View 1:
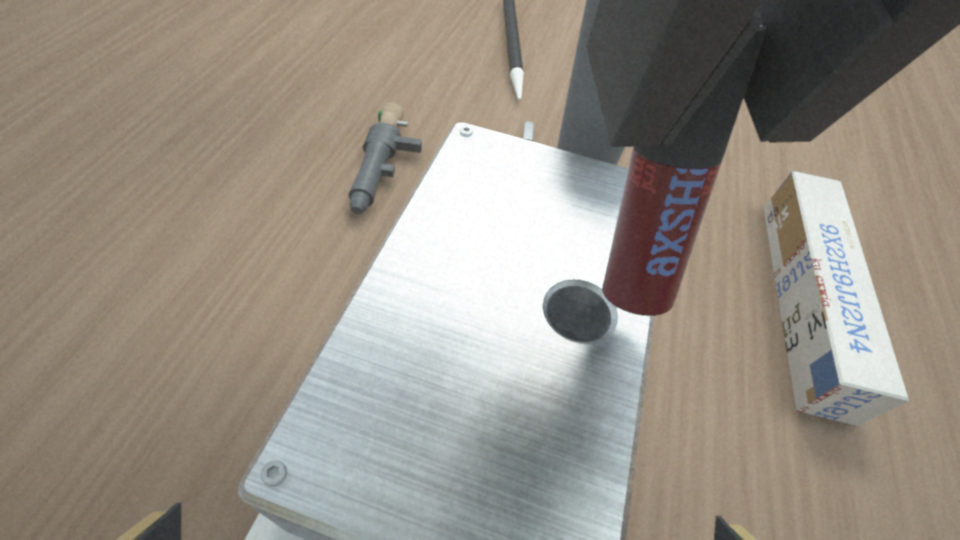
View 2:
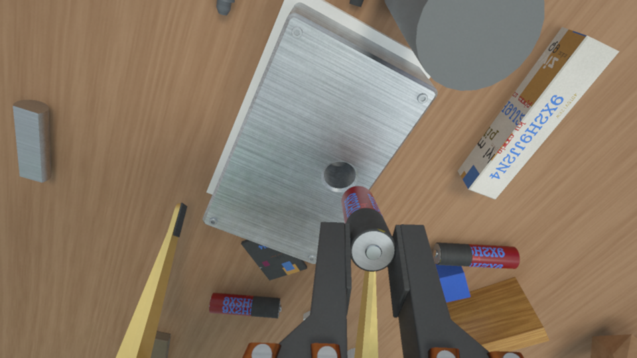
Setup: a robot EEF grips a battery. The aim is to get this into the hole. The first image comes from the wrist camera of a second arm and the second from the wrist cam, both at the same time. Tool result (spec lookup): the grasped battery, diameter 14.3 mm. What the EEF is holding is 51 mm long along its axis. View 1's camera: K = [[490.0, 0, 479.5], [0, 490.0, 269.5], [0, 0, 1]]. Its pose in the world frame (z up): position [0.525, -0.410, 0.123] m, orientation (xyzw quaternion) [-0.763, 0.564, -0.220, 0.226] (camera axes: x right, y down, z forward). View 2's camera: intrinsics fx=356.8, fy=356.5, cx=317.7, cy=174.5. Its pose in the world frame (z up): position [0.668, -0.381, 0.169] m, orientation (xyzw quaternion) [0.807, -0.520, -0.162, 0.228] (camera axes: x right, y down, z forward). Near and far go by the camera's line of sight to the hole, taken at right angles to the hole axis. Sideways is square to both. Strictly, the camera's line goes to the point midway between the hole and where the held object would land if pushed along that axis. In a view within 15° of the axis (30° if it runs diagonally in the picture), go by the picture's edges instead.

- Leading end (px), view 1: (637, 295)
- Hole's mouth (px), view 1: (580, 310)
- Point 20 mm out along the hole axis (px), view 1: (605, 255)
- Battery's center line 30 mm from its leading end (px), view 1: (676, 153)
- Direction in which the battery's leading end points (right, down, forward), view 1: [-0.04, 0.82, 0.57]
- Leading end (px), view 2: (357, 201)
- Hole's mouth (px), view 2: (339, 176)
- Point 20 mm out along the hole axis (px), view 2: (341, 202)
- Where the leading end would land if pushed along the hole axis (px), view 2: (355, 185)
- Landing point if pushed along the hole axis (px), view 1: (618, 325)

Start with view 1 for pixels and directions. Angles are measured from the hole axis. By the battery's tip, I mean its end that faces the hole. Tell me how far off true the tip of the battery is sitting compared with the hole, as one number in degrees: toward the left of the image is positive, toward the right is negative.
-11°

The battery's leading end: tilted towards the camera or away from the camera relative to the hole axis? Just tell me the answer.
Towards

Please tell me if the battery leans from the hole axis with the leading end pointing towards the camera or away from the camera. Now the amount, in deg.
Towards, 15 degrees

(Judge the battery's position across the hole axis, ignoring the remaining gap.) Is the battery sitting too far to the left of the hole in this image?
No
